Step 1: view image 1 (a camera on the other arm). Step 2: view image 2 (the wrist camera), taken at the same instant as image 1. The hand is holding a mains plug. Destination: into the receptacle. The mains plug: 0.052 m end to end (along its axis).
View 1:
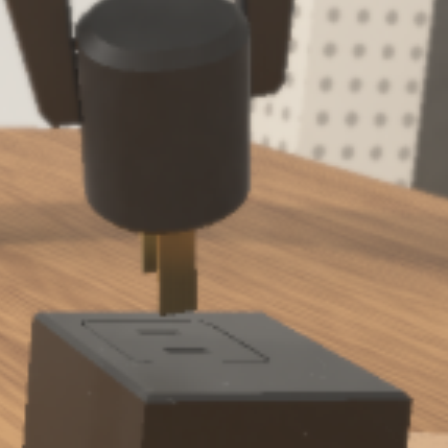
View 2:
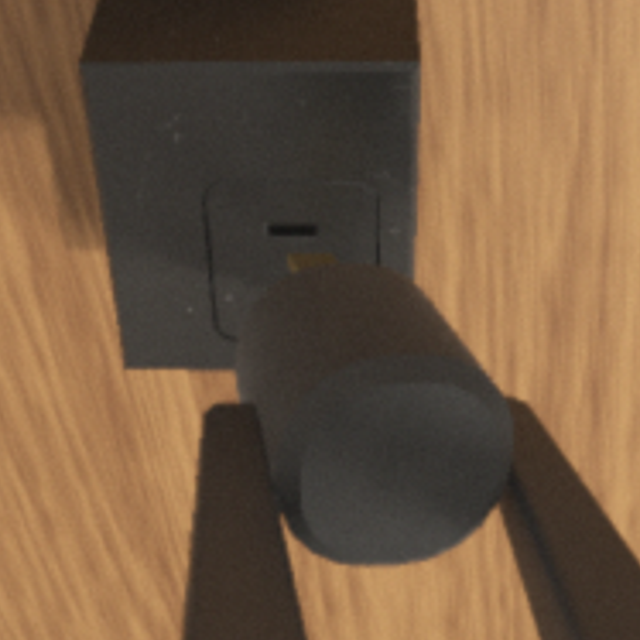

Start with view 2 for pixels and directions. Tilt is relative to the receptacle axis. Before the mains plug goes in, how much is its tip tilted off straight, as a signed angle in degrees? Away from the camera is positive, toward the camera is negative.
+22°

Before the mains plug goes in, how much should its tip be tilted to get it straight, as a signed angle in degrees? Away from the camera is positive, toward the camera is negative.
-22°

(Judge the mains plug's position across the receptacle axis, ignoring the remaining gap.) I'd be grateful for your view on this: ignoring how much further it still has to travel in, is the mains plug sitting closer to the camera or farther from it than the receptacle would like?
closer

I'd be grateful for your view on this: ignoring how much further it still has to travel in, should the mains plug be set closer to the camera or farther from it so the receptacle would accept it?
farther

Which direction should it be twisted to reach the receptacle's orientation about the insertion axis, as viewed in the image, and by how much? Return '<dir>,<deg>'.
counterclockwise,7

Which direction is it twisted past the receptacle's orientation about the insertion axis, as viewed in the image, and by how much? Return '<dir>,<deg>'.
clockwise,7

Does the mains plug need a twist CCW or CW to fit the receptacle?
It needs a 7° twist CCW.

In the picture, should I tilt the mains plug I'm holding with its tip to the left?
No

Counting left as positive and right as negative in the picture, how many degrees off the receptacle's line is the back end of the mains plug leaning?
-13°

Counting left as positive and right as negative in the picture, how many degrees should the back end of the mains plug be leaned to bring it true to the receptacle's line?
13°

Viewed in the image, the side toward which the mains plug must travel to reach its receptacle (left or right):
Left

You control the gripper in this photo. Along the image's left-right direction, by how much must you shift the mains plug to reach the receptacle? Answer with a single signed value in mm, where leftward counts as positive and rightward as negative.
+2.1 mm
